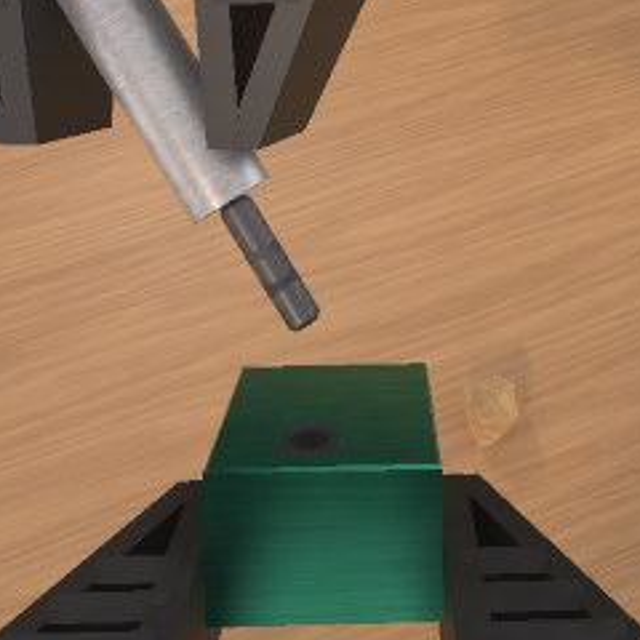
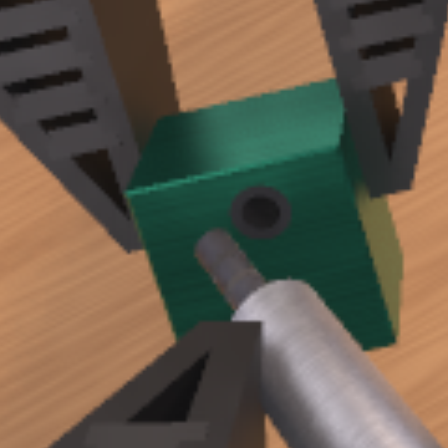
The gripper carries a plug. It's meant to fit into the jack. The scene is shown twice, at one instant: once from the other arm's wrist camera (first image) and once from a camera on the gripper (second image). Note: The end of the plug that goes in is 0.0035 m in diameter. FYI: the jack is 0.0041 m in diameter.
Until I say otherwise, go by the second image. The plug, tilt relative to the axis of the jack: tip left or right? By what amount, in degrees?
31 degrees left

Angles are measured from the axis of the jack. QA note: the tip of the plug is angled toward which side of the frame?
Left

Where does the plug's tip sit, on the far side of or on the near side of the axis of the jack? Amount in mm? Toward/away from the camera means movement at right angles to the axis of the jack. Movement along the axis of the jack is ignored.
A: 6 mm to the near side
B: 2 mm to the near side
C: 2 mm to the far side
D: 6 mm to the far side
A

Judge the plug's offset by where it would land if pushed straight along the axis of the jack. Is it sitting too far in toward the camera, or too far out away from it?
Too far in toward the camera
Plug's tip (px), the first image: (307, 324)
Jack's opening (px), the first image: (309, 440)
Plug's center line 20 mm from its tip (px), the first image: (200, 149)
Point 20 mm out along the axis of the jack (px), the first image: (306, 252)
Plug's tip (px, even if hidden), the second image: (211, 243)
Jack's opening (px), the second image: (260, 212)
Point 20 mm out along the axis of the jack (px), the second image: (227, 339)
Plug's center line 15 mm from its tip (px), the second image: (278, 332)
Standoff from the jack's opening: 15 mm
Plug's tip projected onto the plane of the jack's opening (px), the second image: (237, 158)
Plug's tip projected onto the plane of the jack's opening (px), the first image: (310, 474)

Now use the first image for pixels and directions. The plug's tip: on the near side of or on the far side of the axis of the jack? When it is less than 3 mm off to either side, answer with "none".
Near side
